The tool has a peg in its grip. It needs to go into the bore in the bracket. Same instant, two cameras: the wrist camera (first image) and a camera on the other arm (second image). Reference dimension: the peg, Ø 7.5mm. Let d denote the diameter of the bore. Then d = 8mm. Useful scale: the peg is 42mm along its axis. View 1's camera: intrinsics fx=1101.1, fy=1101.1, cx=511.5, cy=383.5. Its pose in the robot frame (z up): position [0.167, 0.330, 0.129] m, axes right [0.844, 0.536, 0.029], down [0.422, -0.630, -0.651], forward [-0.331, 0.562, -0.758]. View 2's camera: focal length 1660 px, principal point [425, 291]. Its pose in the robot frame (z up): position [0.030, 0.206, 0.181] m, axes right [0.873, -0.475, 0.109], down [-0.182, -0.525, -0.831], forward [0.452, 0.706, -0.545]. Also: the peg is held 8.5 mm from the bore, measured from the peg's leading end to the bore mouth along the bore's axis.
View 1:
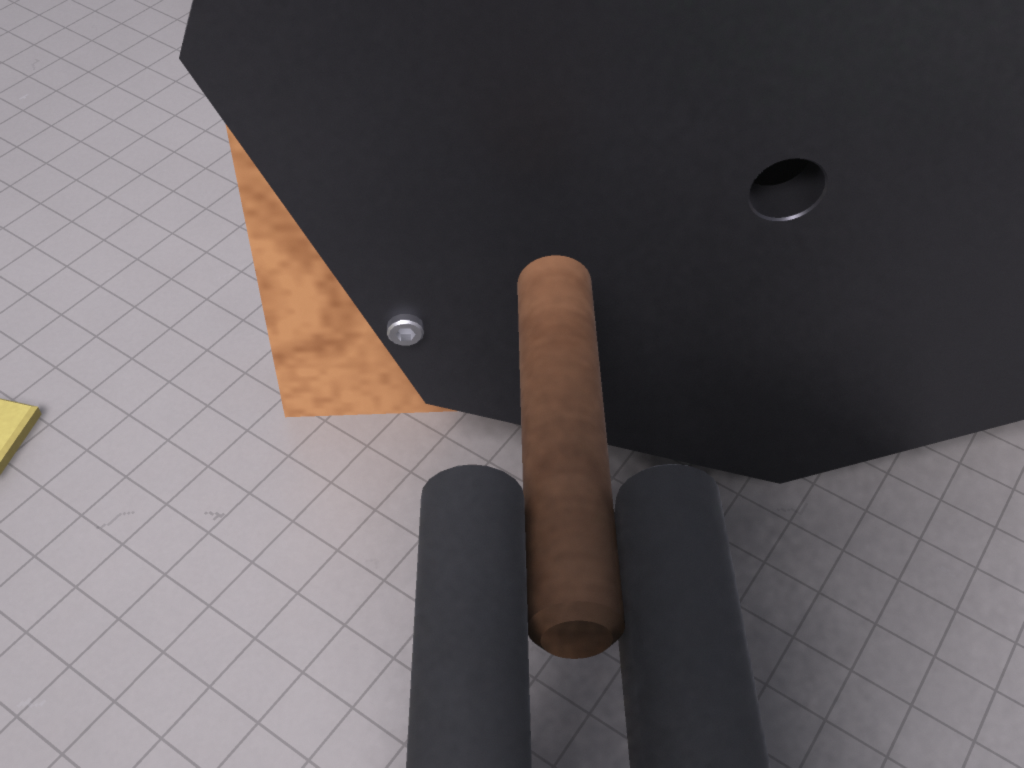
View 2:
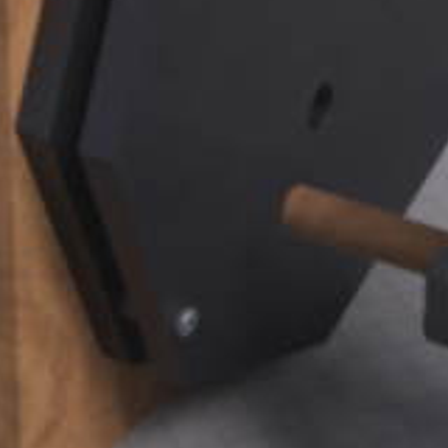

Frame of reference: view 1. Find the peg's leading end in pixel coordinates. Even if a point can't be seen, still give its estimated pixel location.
[554, 277]
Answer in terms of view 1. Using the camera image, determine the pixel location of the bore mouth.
[787, 190]
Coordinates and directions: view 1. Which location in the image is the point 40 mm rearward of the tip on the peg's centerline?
[575, 616]
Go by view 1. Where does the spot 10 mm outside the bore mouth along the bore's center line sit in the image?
[810, 254]
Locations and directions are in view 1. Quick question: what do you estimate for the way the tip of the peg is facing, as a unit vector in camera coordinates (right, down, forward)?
[-0.01, -0.72, 0.70]
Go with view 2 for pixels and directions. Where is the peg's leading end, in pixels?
[289, 206]
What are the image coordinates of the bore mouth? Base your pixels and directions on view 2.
[320, 107]
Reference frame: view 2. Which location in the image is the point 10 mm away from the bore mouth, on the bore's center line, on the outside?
[374, 125]
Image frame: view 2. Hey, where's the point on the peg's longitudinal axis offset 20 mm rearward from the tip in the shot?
[403, 243]
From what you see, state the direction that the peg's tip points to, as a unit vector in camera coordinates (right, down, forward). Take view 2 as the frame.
[-0.88, -0.29, 0.38]
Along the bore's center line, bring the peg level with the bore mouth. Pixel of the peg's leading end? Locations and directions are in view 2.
[241, 190]
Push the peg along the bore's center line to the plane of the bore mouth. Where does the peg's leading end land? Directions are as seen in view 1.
[546, 222]
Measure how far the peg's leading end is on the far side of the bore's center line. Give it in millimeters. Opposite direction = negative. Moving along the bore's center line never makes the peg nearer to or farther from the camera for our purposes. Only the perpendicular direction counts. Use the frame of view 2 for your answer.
-19.8
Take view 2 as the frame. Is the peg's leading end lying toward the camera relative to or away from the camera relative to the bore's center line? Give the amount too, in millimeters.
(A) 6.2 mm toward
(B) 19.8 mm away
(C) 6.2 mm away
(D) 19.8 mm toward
D
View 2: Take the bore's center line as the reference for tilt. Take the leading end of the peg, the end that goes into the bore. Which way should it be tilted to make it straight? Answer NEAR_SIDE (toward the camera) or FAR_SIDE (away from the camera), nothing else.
NEAR_SIDE
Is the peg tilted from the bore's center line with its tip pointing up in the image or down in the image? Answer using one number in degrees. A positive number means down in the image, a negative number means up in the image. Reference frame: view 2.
1
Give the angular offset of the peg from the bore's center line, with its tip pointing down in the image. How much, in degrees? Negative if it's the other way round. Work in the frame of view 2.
1
